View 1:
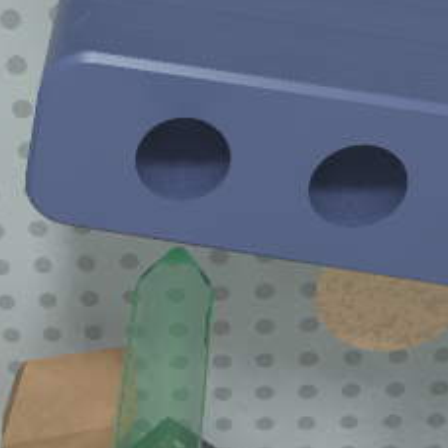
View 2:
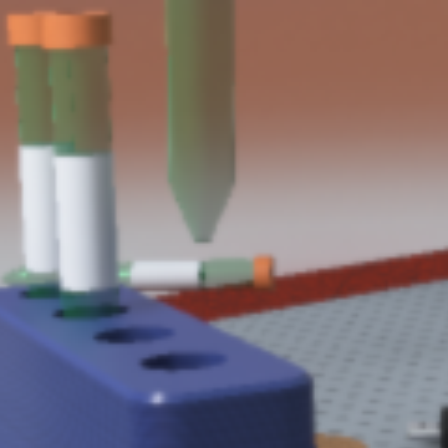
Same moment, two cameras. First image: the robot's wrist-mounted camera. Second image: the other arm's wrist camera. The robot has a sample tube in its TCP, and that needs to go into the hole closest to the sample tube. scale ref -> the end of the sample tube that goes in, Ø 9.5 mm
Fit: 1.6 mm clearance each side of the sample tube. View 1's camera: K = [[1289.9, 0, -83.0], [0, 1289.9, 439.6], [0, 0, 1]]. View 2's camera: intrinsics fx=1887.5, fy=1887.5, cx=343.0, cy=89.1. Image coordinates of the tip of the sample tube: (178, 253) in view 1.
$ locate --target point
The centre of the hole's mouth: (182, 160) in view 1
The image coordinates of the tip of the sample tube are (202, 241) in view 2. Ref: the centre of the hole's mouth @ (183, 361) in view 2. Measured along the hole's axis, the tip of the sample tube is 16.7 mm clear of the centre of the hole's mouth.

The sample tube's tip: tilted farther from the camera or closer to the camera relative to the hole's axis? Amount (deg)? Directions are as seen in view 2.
Farther, 2°
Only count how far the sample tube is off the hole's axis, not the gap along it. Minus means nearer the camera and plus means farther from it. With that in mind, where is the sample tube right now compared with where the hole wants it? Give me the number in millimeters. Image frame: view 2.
+2 mm
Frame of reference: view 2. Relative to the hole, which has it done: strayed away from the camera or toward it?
away
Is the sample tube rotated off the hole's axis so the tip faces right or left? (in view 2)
Left
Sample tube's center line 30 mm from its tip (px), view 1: (160, 408)
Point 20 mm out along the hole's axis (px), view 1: (179, 241)
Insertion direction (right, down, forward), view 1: [0.17, -0.66, 0.73]
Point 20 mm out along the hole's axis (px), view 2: (177, 221)
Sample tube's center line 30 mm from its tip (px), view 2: (200, 31)
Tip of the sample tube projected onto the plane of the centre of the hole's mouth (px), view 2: (207, 357)
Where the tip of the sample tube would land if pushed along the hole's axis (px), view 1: (181, 185)
